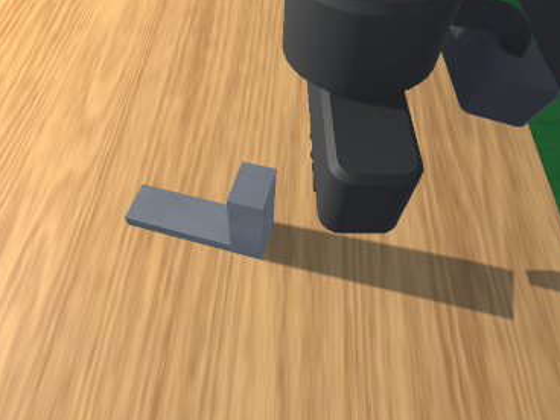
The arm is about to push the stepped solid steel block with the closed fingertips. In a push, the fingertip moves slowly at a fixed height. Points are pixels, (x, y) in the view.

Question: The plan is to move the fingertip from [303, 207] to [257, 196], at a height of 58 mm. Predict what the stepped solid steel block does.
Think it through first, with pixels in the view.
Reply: In the view, it goes mostly left.
The center of mass is at [226, 214]. Projected to the push's height, it's at [223, 186].
The push's line passes through the center of mass.
Pushing left, through the center of mass, slides it with almost no turn.
Answer: It slides along with almost no turn.
